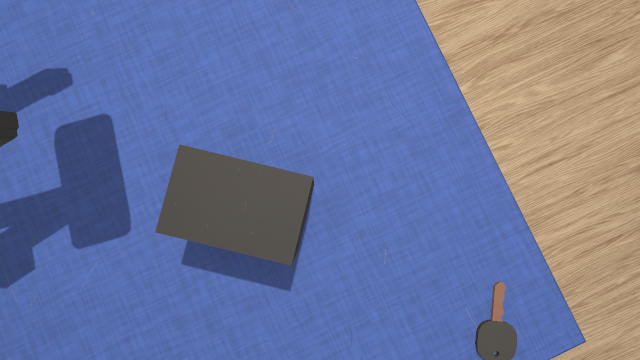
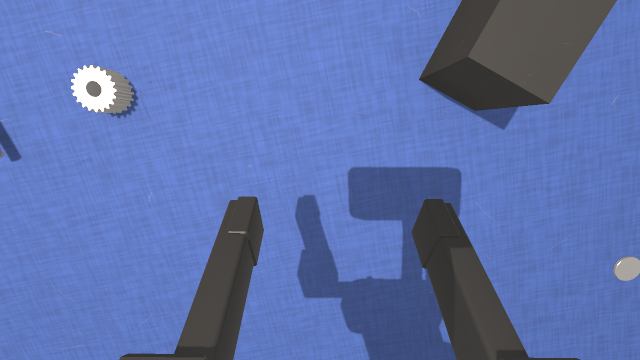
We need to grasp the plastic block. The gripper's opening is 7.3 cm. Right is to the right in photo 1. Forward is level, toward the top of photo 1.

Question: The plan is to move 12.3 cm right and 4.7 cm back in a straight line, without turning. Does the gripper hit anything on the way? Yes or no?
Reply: No
